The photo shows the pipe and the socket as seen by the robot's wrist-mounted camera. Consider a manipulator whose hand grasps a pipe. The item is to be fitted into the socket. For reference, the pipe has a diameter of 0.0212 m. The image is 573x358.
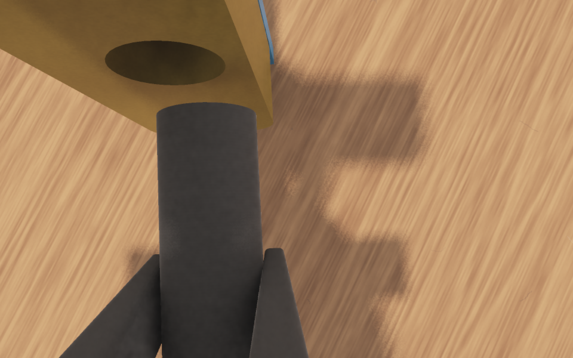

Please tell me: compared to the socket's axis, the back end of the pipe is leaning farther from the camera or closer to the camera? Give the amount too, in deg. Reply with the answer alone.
0 deg
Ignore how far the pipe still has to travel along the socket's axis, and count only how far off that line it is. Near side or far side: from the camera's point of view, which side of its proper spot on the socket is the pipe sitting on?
Far side
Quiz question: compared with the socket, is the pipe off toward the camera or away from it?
Away from it
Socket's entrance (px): [167, 66]
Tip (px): [207, 116]
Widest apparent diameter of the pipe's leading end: 100 px
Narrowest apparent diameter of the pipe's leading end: 26 px
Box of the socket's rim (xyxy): [105, 40, 225, 85]
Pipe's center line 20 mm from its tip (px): [210, 208]
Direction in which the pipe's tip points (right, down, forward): [-0.06, -0.99, 0.10]
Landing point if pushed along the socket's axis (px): [205, 71]
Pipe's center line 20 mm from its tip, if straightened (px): [210, 208]
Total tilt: 0 deg
